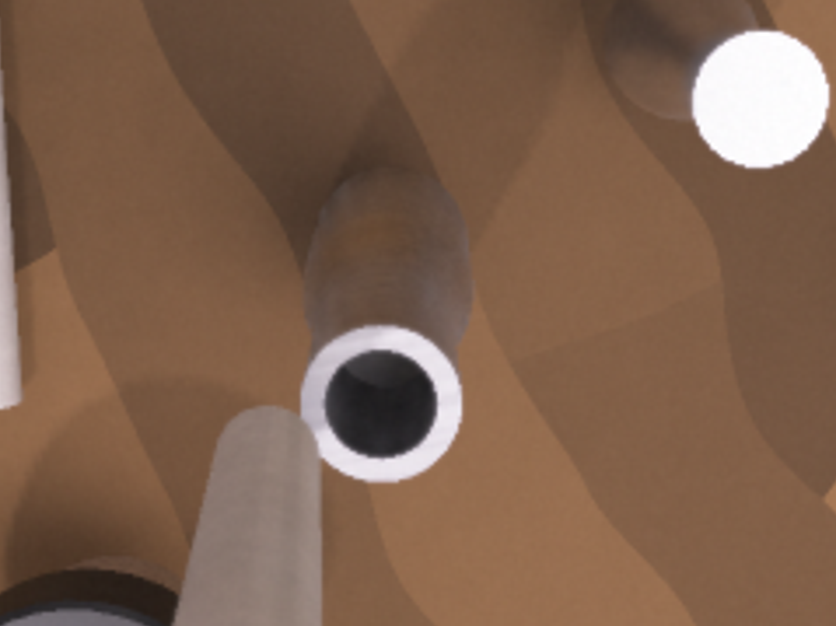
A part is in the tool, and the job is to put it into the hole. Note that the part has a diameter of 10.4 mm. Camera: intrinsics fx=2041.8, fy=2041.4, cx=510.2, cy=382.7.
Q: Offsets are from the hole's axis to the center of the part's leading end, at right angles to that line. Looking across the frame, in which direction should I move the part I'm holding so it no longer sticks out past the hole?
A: To the right.
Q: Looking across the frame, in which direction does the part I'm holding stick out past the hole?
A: To the left.
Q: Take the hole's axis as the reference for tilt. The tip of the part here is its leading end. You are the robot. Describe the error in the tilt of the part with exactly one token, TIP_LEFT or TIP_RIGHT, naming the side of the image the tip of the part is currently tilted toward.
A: TIP_LEFT
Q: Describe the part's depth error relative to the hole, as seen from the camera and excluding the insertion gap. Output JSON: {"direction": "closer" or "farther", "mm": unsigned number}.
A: {"direction": "farther", "mm": 5}
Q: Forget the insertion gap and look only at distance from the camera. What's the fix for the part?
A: Move it toward the camera.
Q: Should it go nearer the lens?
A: Yes
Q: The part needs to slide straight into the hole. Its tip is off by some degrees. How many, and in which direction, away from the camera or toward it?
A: 5 degrees, away from the camera.
